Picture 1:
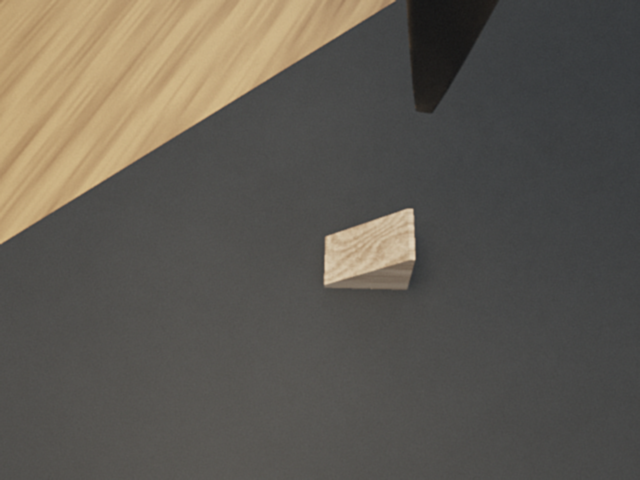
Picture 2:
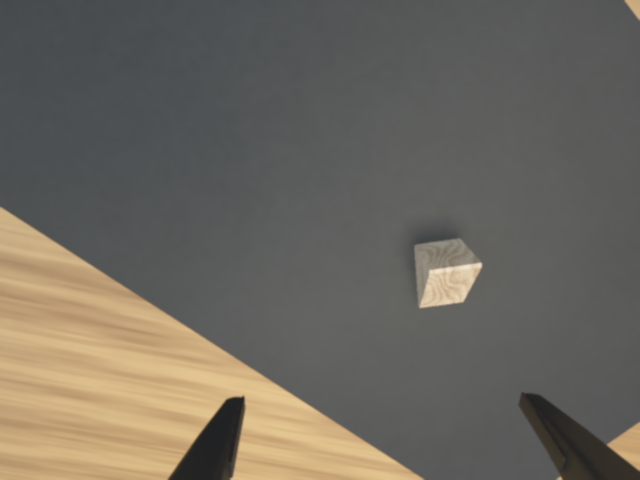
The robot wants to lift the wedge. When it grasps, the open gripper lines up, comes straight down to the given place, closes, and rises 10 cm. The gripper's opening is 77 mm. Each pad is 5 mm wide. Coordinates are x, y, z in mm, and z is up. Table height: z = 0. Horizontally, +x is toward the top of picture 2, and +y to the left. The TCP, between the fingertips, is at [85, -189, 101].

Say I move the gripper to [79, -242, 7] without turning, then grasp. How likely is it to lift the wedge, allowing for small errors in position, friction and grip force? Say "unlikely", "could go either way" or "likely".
likely
